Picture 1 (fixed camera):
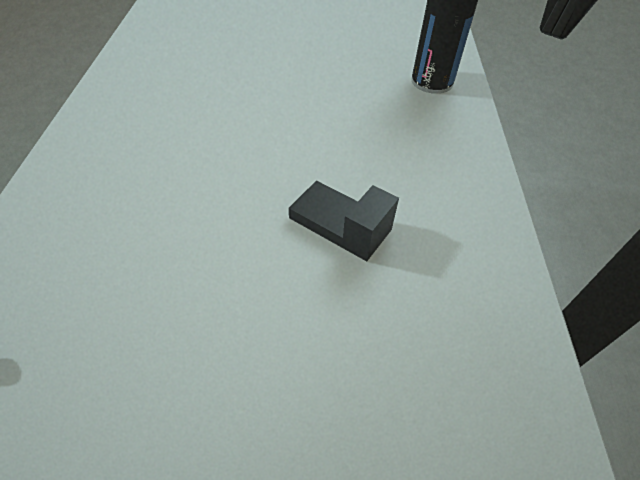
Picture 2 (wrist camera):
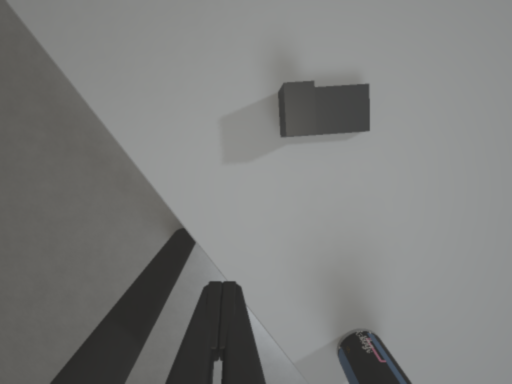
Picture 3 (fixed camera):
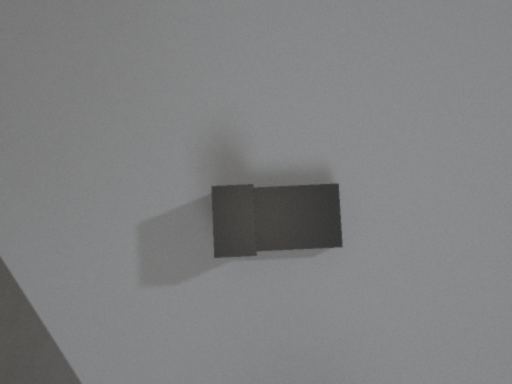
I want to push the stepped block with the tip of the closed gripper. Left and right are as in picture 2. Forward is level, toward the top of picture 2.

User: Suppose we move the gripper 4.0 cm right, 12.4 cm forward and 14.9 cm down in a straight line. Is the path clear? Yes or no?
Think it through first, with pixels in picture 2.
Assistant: Path of the gripper's tip: [223, 288] to [276, 81]
Height above the table: 16.8 cm to 1.9 cm
After 17.3 cm, a finger hits the stepped block at [285, 102].
Answer: No
